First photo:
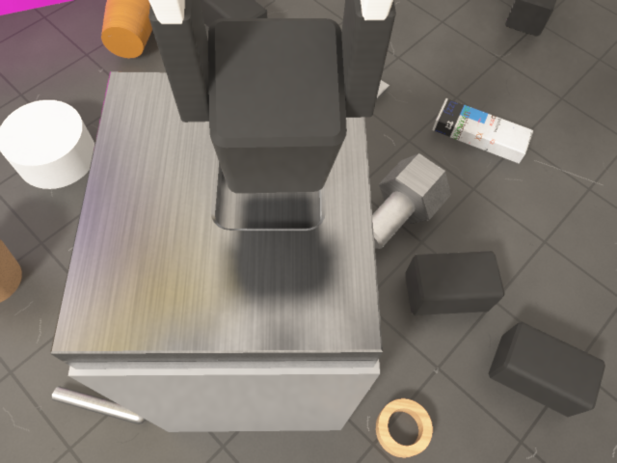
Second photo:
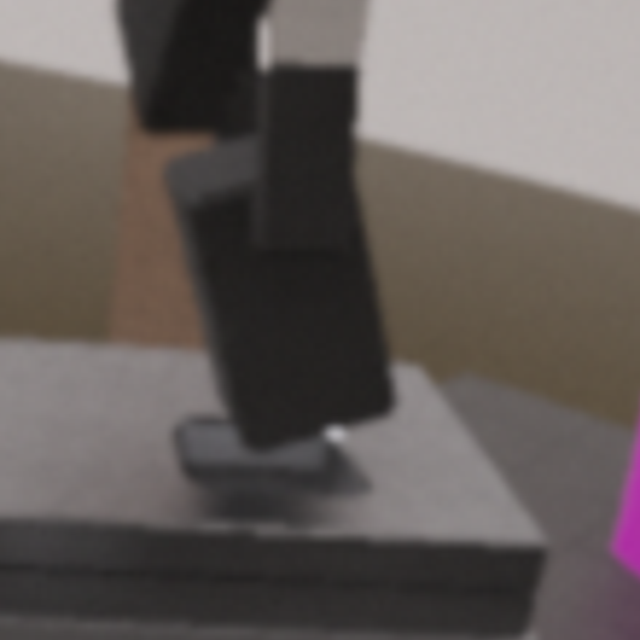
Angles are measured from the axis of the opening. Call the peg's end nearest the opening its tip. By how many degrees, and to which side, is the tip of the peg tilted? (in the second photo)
18° to the right

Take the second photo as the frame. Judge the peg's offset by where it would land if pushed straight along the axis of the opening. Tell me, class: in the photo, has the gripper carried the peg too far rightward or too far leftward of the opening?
It has carried it too far rightward.

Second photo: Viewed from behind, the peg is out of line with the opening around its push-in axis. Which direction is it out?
Counterclockwise

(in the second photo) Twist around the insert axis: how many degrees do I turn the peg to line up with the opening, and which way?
3°, clockwise

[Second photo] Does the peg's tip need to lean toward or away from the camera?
It needs to lean toward the camera.
